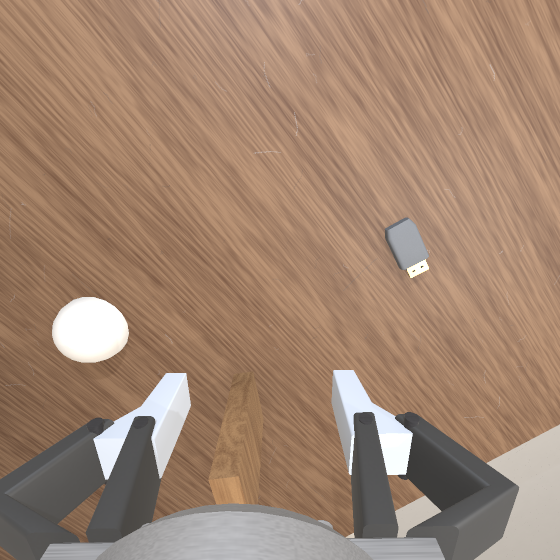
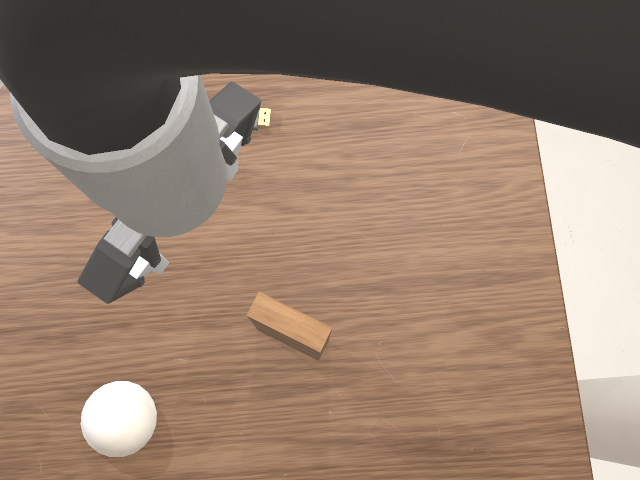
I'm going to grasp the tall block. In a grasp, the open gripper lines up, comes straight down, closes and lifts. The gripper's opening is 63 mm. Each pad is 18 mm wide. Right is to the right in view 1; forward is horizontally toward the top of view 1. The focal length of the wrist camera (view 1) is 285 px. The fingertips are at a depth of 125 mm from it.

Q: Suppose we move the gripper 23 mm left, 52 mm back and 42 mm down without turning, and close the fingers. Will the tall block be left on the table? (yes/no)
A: yes
